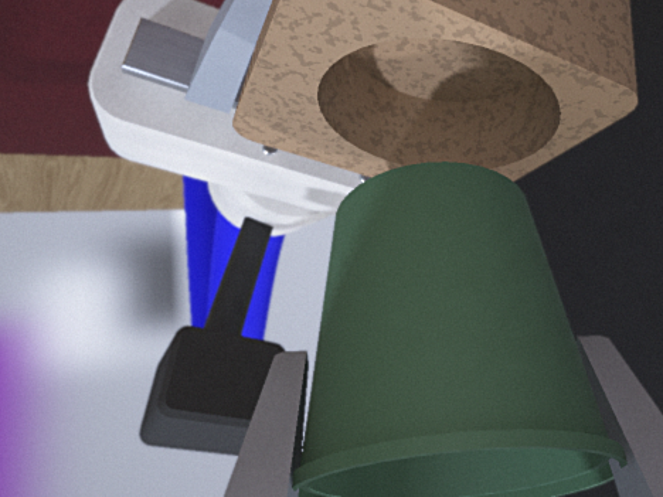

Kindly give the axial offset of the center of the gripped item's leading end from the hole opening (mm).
16 mm

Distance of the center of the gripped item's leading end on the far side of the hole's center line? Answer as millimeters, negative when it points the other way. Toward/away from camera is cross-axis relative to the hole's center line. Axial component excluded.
17

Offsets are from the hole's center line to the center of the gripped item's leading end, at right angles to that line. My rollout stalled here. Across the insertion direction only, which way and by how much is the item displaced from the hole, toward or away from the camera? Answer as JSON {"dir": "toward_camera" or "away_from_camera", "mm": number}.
{"dir": "away_from_camera", "mm": 17}

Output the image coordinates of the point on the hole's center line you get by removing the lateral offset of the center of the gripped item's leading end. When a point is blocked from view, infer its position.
[428, 188]

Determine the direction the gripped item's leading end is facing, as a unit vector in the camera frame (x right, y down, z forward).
[-0.07, -0.77, 0.63]

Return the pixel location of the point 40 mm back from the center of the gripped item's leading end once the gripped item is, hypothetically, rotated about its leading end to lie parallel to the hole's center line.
[409, 430]

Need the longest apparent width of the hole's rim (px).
243 px

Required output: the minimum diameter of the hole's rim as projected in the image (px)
131 px

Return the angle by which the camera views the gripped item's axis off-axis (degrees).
58 degrees

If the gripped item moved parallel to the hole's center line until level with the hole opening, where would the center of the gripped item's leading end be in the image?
[438, 156]

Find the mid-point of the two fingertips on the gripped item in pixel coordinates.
[444, 349]

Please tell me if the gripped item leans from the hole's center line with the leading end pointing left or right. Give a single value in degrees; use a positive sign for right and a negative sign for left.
-10

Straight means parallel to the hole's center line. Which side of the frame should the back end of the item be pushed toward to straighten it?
Left

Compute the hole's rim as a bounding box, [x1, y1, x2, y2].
[317, 38, 560, 171]

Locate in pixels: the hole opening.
[437, 117]

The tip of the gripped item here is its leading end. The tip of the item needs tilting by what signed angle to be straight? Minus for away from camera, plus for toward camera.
+12°

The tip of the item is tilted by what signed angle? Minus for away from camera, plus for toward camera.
-12°
